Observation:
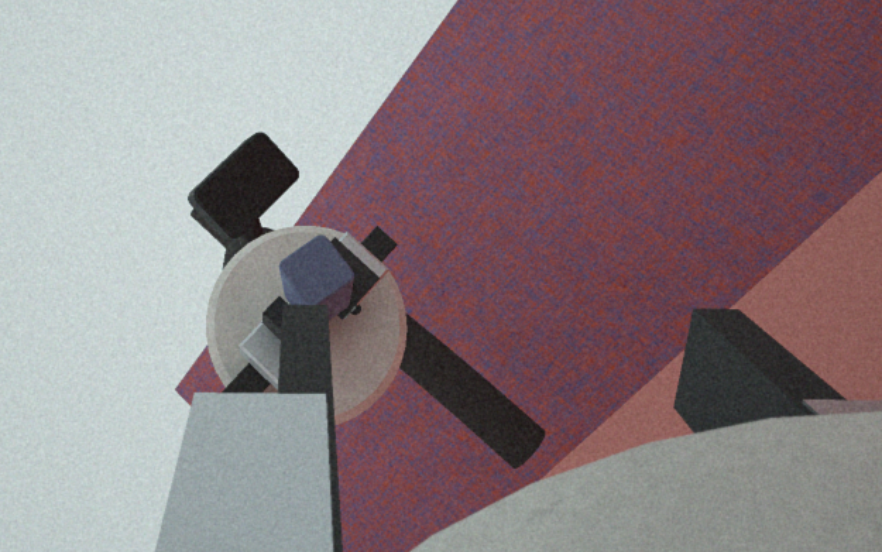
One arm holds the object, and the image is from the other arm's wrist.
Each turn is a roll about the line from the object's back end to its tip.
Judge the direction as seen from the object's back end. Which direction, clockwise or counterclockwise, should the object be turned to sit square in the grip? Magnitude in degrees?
Clockwise, 11 deg
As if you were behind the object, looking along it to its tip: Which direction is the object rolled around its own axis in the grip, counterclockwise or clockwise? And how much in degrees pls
Counterclockwise, 11 deg
